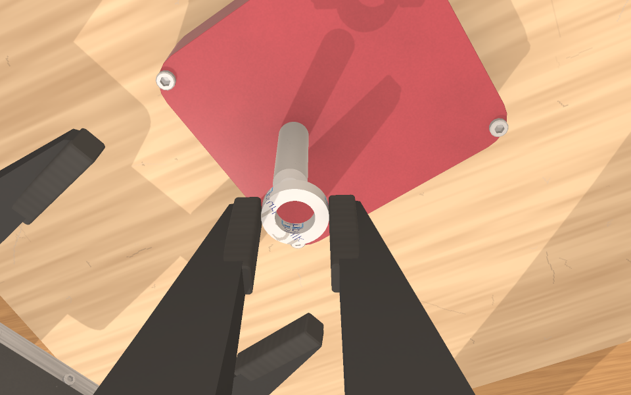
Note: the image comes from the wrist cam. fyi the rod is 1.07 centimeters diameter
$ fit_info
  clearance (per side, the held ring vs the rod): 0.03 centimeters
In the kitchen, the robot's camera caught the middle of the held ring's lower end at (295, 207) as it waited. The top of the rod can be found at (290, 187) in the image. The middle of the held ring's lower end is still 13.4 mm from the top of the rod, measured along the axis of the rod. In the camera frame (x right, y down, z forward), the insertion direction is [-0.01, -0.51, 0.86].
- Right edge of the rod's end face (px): (300, 188)
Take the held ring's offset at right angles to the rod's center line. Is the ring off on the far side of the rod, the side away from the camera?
No
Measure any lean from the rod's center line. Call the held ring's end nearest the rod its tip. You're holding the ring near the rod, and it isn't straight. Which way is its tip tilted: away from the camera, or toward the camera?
toward
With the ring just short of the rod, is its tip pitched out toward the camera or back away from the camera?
Out toward the camera
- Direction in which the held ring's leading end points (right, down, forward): [-0.01, -0.55, 0.83]
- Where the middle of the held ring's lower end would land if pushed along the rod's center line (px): (296, 184)
